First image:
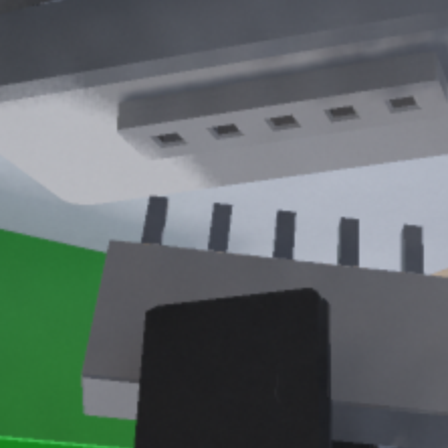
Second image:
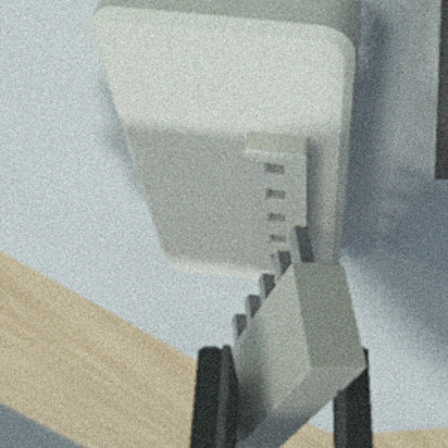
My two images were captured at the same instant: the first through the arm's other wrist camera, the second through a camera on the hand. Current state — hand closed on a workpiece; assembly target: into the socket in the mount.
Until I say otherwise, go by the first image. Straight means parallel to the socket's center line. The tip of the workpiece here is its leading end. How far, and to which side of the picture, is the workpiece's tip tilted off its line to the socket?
5° to the right
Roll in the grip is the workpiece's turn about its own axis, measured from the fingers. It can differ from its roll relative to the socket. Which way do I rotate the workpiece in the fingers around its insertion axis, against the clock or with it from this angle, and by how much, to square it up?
Against the clock, 23°
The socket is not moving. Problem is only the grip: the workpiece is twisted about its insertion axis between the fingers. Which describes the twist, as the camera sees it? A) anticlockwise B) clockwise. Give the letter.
B
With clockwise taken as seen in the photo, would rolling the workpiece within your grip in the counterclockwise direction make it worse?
No
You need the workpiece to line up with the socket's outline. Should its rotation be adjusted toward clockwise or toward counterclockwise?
It should be adjusted toward counterclockwise.
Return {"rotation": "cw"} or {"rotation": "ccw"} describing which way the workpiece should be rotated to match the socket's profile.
{"rotation": "ccw"}
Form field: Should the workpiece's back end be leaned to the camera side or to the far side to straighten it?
The back end should be leaned 16° to the far side.
